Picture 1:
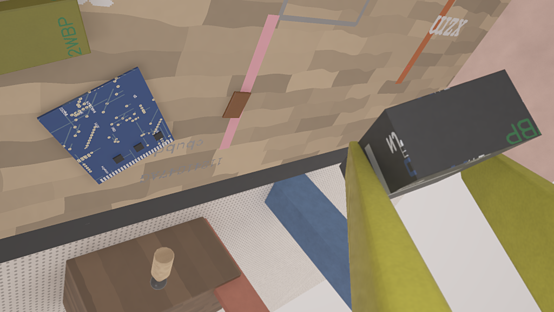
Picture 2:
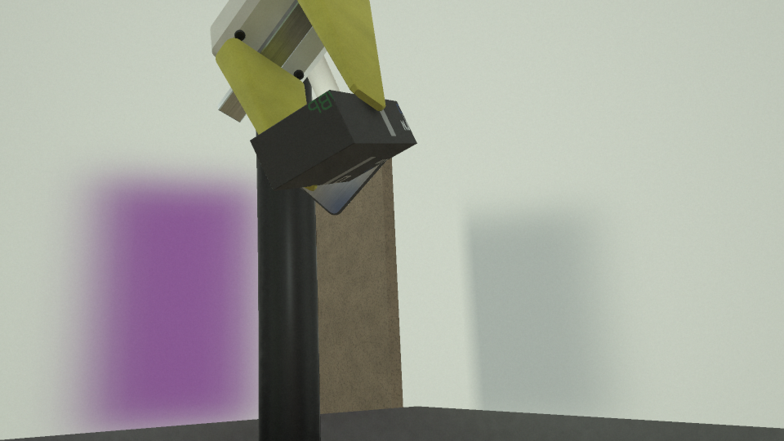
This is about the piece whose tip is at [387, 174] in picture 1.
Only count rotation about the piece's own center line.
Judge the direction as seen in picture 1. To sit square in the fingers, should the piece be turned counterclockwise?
No
